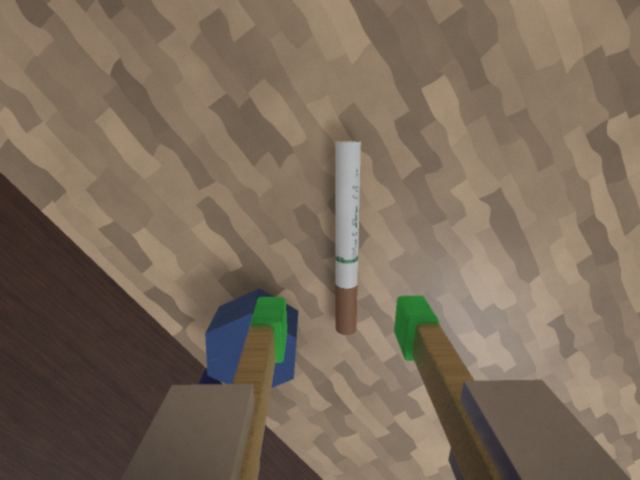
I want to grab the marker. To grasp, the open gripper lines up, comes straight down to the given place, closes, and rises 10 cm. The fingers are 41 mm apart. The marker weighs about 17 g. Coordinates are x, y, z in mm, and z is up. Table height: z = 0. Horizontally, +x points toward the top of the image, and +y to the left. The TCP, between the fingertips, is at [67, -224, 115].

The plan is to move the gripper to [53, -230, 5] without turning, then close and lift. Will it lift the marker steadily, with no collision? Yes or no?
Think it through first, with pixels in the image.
Open fingertips: [307, 244] and [364, 244]
Their height above the table: 5 mm
Way in: clear.
The fingers overlap it by 11 mm from their tips.
Width at the pads: 15 mm
Once gripped, the pads press on it head-on.
Weight: about 17 g
Center of mass: [346, 245], 0 mm horizontally from the middle of where it's gripped
The pads can hold that.
Answer: Yes

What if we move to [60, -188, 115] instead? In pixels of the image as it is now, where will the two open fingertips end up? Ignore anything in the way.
[193, 331] and [300, 330]

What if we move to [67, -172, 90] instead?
[173, 286] and [266, 285]
